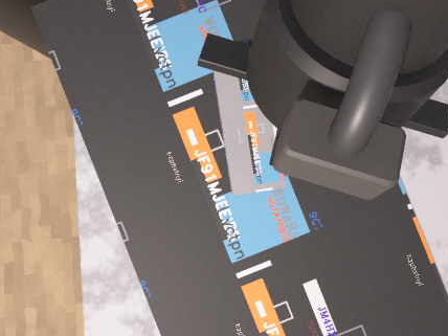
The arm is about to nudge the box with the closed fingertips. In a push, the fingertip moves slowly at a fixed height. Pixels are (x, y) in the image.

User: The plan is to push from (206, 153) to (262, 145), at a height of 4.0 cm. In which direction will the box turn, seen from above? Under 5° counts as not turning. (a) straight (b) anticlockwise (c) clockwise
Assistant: b
